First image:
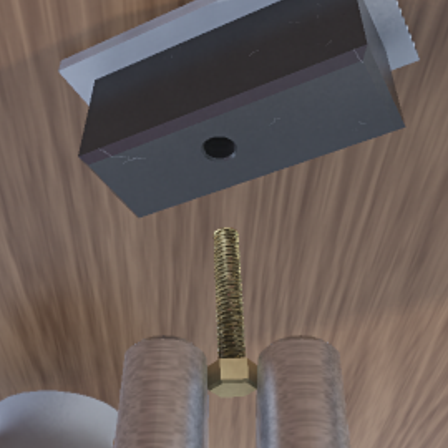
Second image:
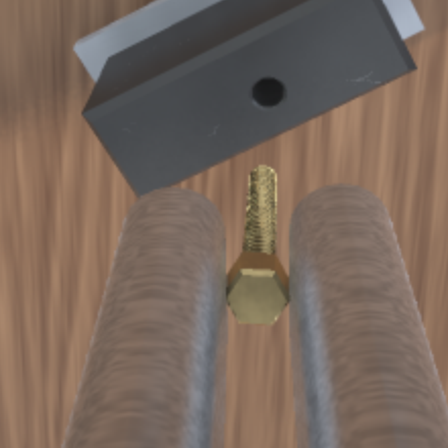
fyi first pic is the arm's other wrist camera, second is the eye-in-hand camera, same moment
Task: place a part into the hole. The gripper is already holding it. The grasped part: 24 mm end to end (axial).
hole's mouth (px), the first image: [219, 149]
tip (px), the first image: [225, 233]
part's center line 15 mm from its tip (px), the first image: [230, 325]
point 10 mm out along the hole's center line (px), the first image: [218, 192]
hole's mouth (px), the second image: [268, 93]
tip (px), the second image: [263, 177]
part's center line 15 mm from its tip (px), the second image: [259, 244]
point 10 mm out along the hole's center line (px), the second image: [270, 126]
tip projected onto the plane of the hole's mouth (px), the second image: [260, 104]
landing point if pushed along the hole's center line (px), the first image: [226, 141]
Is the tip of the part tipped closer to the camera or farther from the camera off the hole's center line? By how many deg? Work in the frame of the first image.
7° closer
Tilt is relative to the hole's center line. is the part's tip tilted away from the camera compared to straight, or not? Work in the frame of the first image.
no
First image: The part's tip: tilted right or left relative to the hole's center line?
left
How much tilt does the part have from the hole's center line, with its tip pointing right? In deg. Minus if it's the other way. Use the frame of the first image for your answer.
-3
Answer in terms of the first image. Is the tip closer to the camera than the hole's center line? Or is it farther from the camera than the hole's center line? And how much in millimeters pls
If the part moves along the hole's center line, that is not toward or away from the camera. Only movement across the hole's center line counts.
1.9 mm closer
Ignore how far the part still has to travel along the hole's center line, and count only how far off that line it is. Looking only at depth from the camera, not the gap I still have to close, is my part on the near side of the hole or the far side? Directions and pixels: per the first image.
It's on the near side.
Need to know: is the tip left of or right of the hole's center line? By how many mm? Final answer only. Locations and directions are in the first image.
1.3 mm right
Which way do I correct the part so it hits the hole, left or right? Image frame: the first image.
left
